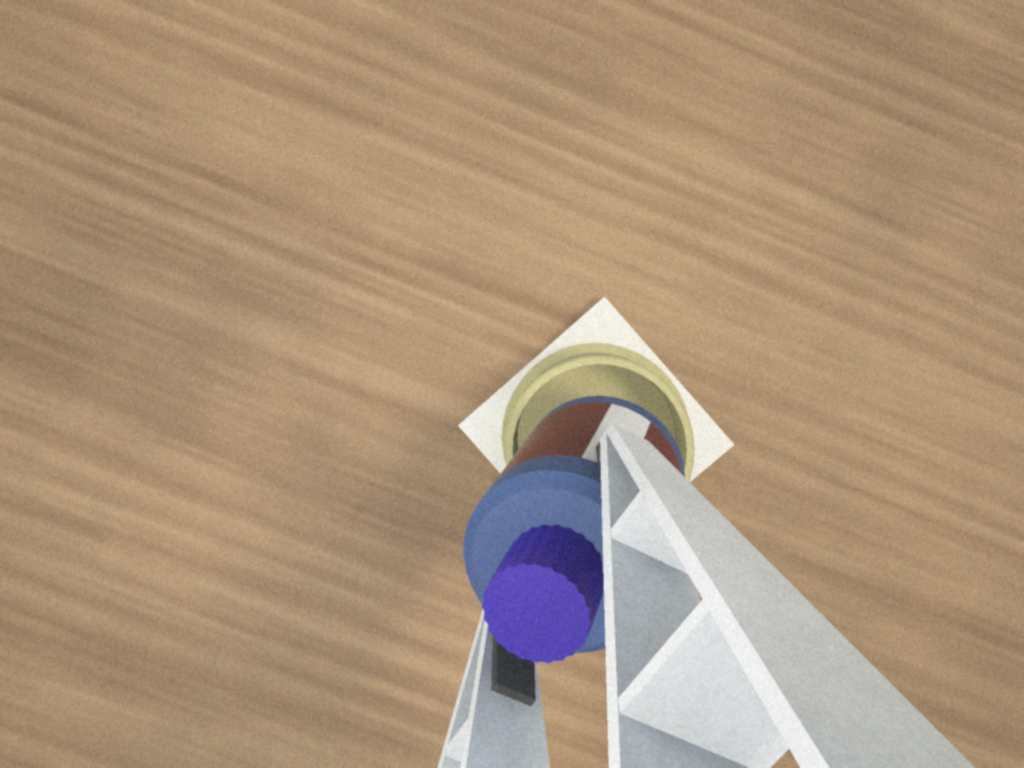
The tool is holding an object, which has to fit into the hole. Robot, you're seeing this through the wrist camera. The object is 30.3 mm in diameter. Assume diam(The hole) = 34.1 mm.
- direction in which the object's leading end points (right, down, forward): [0.28, -0.29, 0.92]
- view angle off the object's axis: 25°
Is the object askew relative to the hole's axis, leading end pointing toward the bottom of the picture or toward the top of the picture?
up
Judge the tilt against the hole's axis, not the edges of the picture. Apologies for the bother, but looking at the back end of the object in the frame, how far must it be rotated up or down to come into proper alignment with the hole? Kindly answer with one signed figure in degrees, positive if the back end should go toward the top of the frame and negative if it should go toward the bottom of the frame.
+13°
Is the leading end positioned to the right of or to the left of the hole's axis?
right
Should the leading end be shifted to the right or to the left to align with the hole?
left
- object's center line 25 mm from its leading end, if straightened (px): (611, 494)
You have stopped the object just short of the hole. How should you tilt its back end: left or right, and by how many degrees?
Right, 13°
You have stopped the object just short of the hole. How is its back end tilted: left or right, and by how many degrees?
Left, 13°
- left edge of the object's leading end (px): (537, 462)
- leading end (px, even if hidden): (604, 468)
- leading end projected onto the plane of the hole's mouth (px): (603, 463)
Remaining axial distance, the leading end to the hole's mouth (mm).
Unclear when looking along the axis: roughly 0 to 12 mm. A side view would help.
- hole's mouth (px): (599, 450)
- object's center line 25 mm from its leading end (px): (577, 526)
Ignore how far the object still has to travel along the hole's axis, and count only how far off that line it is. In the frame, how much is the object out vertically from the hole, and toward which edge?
2.5 mm, toward the bottom edge
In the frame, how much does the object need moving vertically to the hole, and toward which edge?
2.5 mm, toward the top edge
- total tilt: 18°
